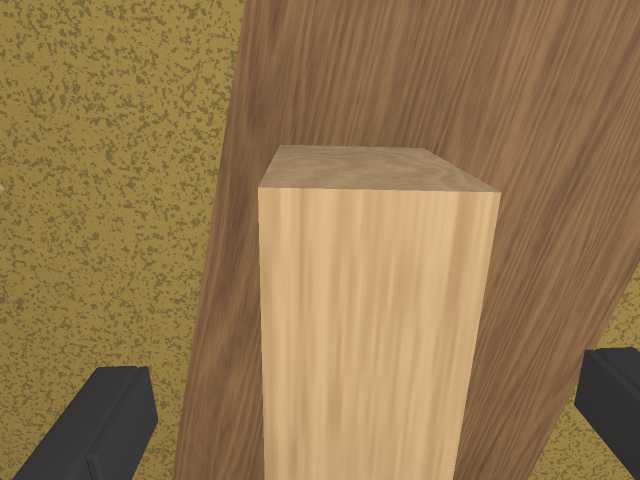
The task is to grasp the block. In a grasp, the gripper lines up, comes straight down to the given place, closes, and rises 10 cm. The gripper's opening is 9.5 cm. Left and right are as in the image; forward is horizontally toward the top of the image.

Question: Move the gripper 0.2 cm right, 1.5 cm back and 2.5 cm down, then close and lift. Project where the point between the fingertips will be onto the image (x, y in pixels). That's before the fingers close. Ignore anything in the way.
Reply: (360, 371)

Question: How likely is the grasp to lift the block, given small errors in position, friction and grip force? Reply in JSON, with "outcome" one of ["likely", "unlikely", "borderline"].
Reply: {"outcome": "unlikely"}
